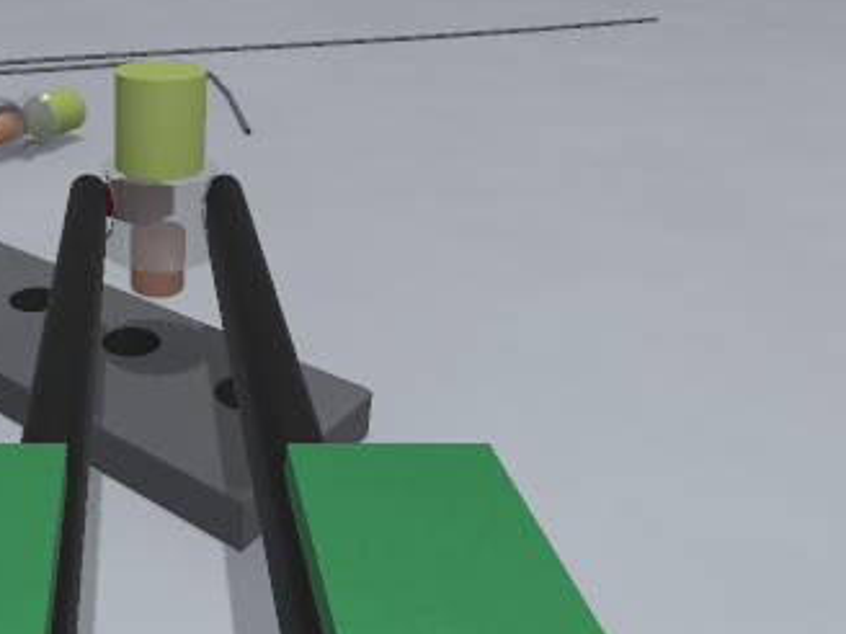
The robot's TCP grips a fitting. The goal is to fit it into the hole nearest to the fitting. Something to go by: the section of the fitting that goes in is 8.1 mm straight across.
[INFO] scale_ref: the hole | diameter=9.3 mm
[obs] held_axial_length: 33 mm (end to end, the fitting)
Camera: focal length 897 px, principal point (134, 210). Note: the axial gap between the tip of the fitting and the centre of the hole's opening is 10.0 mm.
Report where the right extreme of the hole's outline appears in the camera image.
(160, 341)
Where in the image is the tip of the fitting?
(157, 286)
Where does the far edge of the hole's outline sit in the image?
(131, 327)
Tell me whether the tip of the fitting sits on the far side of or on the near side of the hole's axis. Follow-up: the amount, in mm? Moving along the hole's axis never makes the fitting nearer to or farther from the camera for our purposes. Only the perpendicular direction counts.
1.0 mm to the near side
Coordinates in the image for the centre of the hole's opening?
(131, 341)
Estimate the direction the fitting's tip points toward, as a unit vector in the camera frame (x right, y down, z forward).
[0.00, 0.93, 0.36]
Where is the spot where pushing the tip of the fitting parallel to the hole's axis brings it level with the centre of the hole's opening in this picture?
(156, 344)
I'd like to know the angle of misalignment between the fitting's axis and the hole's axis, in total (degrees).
0
